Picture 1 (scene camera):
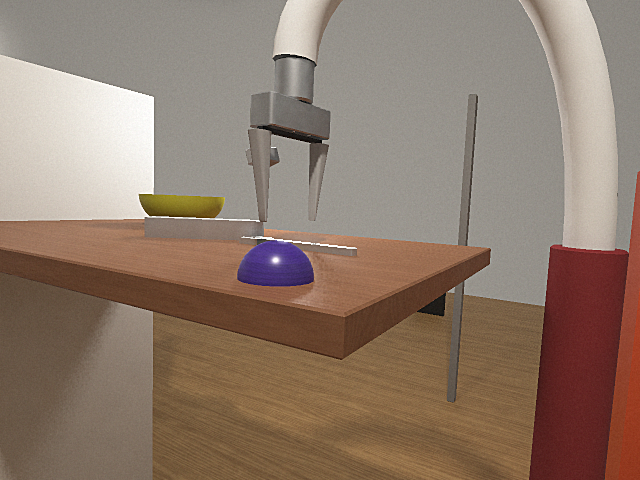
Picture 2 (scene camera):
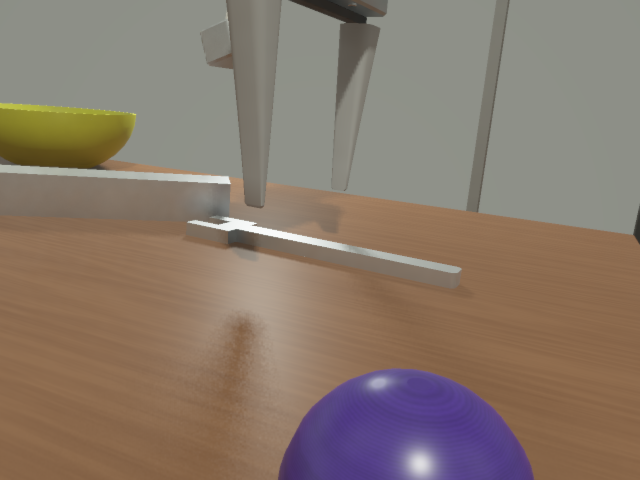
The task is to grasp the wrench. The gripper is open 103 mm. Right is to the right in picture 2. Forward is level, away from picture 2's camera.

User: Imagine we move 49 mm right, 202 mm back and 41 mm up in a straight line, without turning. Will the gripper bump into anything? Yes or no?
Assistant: No
